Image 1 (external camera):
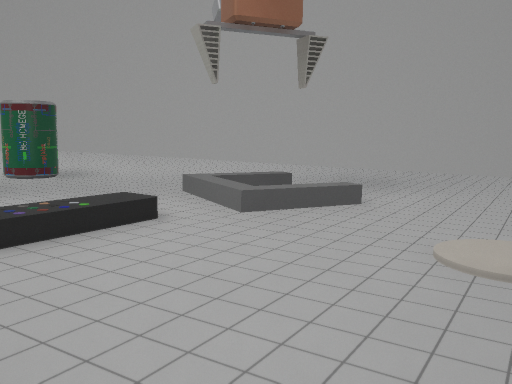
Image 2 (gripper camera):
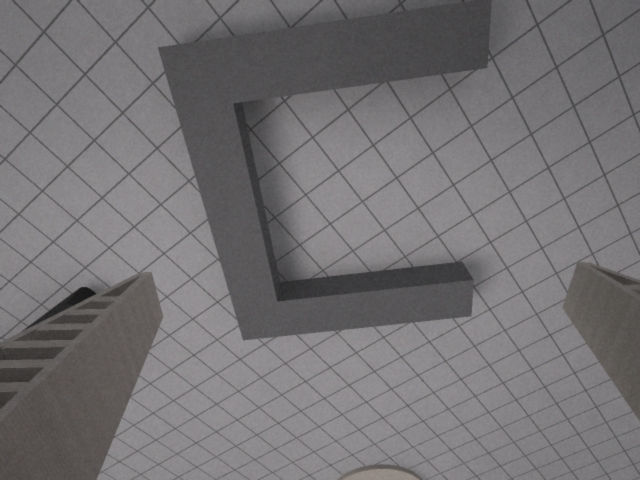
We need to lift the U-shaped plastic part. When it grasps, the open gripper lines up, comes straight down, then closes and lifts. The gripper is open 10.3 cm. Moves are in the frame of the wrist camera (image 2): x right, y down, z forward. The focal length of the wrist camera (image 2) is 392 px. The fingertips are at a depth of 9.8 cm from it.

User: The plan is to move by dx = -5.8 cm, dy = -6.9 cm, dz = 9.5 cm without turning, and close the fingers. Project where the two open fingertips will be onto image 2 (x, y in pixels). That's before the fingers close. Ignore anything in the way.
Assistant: (119, 127) and (328, 122)

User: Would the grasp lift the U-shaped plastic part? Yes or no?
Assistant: Yes

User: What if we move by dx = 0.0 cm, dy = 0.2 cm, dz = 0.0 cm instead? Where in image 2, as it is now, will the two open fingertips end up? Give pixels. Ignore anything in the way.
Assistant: (157, 303) and (569, 294)

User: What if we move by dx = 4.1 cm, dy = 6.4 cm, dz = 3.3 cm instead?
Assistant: (321, 472) and (629, 466)
